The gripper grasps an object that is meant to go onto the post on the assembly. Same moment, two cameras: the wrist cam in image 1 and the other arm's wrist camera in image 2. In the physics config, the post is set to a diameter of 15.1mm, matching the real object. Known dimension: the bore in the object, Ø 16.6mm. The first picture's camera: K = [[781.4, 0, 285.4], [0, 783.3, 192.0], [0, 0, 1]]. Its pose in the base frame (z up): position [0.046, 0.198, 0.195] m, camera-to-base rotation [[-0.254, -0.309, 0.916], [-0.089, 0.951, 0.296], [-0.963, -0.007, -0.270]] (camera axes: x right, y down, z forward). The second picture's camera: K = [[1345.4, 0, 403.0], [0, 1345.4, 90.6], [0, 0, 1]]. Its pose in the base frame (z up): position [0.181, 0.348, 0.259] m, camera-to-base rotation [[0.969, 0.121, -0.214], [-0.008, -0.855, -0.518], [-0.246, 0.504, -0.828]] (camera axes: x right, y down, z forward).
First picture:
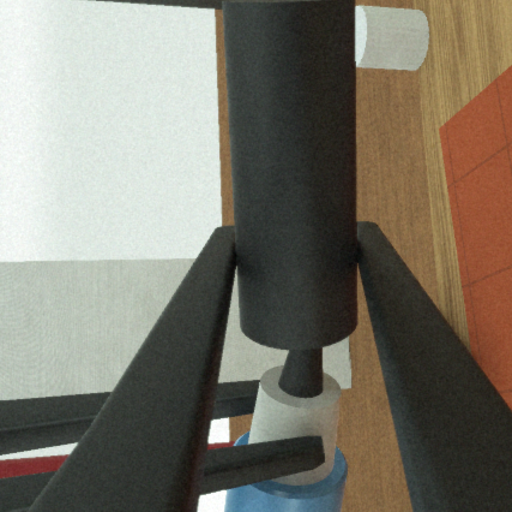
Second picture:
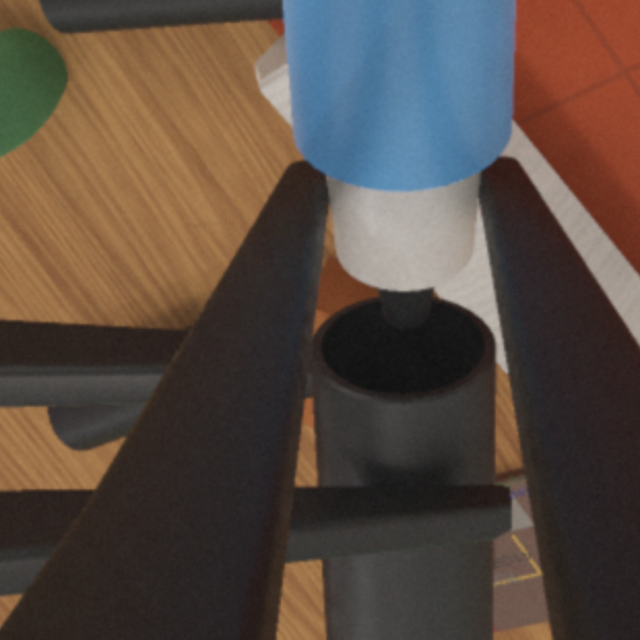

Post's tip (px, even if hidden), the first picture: (308, 335)
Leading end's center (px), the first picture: (298, 322)
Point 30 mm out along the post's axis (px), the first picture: (335, 157)
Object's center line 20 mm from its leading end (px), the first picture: (295, 204)
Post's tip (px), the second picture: (406, 313)
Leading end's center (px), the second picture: (403, 343)
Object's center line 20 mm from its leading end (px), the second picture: (406, 498)
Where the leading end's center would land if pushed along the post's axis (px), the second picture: (402, 326)
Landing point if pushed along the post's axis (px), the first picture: (296, 335)

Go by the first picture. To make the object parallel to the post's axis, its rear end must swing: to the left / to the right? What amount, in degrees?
9 deg right

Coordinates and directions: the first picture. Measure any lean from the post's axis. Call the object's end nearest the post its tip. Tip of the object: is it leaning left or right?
Right.

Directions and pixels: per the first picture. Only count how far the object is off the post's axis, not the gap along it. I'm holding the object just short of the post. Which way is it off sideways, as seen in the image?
Left.

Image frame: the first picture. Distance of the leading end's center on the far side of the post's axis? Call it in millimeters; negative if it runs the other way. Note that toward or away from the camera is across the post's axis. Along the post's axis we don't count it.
-0.6

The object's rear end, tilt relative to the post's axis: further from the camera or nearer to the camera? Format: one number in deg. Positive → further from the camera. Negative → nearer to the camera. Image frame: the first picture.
-1
